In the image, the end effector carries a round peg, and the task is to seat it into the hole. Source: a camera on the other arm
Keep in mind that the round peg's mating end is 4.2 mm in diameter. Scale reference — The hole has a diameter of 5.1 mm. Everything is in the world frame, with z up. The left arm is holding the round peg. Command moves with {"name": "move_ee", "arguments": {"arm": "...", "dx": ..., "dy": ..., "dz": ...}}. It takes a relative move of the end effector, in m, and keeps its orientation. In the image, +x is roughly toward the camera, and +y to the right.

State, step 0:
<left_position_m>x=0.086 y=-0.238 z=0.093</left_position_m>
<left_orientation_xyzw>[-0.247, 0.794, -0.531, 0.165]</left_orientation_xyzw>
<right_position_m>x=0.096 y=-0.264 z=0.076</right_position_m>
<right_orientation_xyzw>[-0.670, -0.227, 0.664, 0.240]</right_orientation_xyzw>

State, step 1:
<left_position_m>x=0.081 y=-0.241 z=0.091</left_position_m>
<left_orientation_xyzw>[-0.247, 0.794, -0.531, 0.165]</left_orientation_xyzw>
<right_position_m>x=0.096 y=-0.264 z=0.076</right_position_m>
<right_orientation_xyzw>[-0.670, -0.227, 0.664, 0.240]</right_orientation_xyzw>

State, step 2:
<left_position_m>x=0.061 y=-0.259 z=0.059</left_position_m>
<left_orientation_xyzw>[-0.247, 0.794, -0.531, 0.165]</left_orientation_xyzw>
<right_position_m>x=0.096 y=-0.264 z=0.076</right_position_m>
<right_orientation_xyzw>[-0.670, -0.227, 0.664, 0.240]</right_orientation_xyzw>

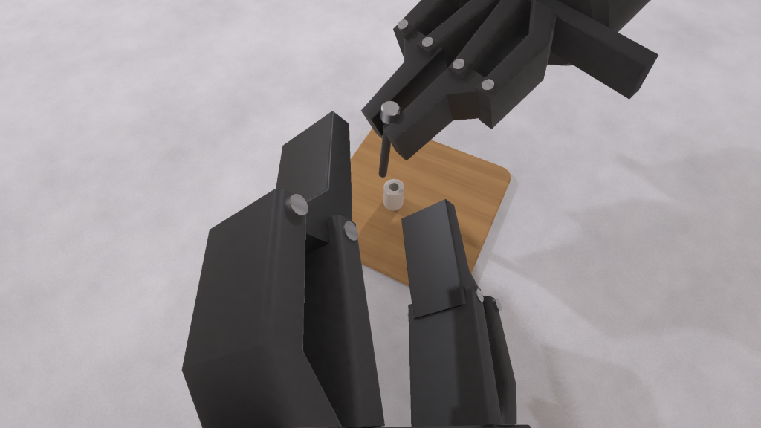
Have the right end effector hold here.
{"name": "move_ee", "arguments": {"arm": "right", "dx": 0.000, "dy": 0.000, "dz": 0.000}}

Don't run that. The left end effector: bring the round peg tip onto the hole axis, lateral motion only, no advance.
{"name": "move_ee", "arguments": {"arm": "left", "dx": 0.003, "dy": 0.006, "dz": 0.000}}
